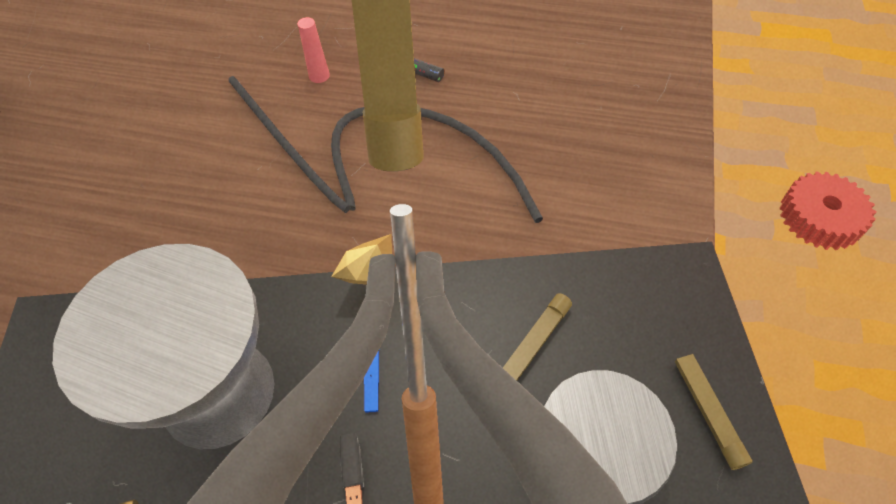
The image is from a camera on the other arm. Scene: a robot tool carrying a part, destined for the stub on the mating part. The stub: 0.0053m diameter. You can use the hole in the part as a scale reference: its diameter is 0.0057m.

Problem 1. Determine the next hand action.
It's lined up and straight, so push it straight on.

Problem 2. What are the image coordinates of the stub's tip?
(401,210)

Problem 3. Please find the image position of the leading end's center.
(396,159)

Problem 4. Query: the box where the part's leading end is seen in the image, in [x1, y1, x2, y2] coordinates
[368, 147, 423, 172]

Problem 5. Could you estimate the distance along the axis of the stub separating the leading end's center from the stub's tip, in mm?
14

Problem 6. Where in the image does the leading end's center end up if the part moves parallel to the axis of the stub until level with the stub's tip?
(401,210)

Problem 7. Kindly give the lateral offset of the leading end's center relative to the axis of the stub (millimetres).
0
